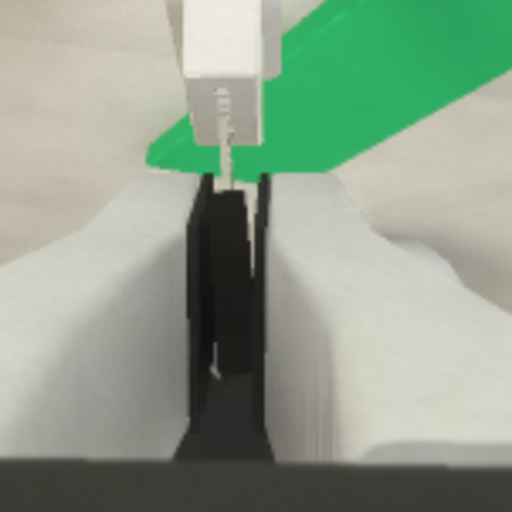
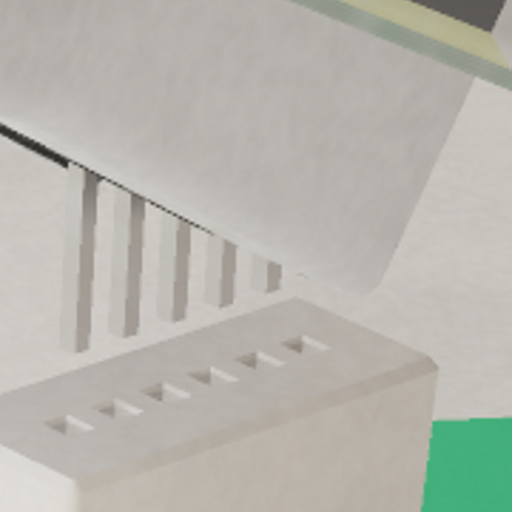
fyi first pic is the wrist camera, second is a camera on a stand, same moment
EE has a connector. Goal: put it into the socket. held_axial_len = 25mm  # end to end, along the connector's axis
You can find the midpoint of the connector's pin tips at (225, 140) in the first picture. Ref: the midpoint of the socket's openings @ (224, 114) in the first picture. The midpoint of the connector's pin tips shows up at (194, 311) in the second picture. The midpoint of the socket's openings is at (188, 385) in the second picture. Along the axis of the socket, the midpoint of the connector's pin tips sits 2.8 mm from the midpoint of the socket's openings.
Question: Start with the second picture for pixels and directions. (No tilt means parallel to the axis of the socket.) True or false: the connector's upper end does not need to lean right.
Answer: false
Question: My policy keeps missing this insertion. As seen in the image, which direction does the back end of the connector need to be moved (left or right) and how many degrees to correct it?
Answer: Right, 3 degrees
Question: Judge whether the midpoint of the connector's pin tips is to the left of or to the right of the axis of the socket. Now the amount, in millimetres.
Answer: Left, 0.1 mm
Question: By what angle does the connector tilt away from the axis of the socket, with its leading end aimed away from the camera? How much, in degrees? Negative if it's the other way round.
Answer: -3
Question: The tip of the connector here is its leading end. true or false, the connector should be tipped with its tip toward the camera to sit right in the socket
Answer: false
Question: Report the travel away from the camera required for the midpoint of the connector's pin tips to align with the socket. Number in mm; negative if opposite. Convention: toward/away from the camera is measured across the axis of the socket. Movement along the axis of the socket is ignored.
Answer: -0.1
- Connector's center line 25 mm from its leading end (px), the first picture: (240, 384)
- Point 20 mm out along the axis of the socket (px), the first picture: (220, 306)
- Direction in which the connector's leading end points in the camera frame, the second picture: [-0.03, 0.97, 0.25]
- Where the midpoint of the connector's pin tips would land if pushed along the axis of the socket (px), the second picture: (186, 383)
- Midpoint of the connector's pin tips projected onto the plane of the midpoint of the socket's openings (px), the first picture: (225, 114)
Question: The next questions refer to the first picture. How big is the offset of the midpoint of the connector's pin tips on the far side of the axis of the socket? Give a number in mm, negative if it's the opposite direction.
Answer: 0.0
